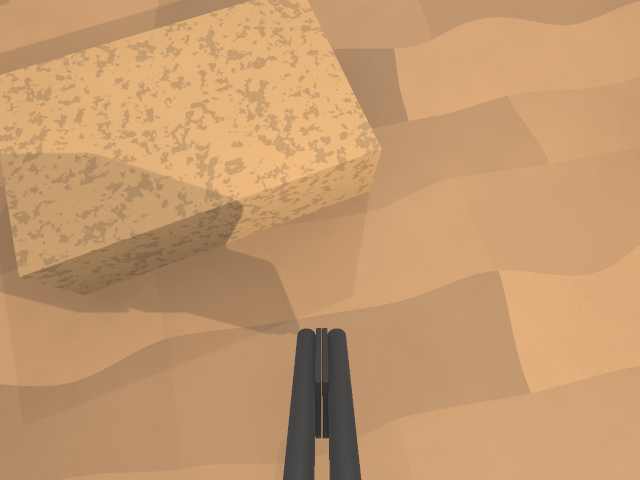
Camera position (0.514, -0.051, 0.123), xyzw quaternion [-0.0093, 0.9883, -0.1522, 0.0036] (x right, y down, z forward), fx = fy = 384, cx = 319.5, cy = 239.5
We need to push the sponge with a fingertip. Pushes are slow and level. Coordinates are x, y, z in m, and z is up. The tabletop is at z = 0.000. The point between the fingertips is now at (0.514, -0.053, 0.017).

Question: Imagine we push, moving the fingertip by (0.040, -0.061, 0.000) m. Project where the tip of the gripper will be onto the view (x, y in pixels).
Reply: (197, 147)

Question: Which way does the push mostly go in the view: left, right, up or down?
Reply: up

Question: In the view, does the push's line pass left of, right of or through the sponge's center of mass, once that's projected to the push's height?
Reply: Through it

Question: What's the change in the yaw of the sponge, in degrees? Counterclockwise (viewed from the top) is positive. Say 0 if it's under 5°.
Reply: 0
